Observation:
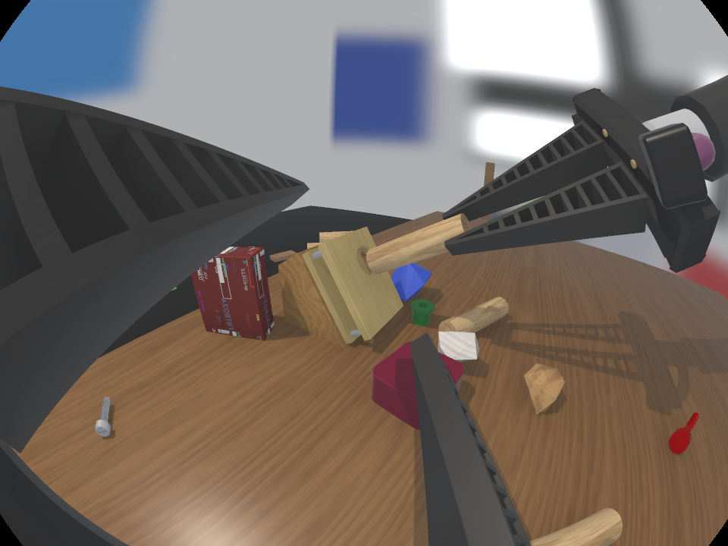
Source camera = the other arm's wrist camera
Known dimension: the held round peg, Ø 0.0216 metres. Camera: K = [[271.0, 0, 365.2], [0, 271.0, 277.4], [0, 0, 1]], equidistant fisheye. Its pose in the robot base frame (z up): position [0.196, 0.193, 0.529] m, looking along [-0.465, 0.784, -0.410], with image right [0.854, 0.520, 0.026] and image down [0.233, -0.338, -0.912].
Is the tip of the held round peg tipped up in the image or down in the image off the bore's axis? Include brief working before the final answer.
Tip at [375, 261]
50 mm back along its center line: [427, 242]
If it were straight, that would be at [427, 239]
The difference has a component of 2.5 px down in the image
At about 1.38 px/mm, that's 2.5 / 1.38 = 1.8 mm
Its rear end leans asin(1.8 / 50) = 2° that way, so its tip points up in the image
So: up
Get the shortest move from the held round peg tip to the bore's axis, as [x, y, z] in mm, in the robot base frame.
[-1.8, -2.6, 2.9]
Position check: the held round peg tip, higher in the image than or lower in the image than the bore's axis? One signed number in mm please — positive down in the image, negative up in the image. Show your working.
Tip at [375, 261], bore at [367, 260]
Gap along the axis ≈ 4.7 mm
Pushed straight in, it lands at [370, 263]
Its miss has a component of 3.9 px down in the image
Scale that way ≈ 1.2 px/mm
Offset = 3.9 / 1.2 = 3.2 mm
So: 3.2
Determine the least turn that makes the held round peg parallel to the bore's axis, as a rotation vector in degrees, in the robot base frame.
[-1, -2, 1]
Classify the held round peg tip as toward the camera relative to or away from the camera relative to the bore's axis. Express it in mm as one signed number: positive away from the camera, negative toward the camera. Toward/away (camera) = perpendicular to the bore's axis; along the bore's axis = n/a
2.8
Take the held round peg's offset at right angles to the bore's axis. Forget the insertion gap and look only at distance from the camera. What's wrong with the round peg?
Too far from the camera.
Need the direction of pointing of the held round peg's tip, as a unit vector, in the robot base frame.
[-0.87, 0.03, -0.50]
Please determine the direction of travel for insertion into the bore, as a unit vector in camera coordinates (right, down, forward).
[-0.74, 0.28, 0.61]
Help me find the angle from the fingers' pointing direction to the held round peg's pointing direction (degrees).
3
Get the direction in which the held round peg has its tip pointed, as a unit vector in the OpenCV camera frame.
[-0.74, 0.24, 0.63]
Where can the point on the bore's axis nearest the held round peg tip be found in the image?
[371, 258]
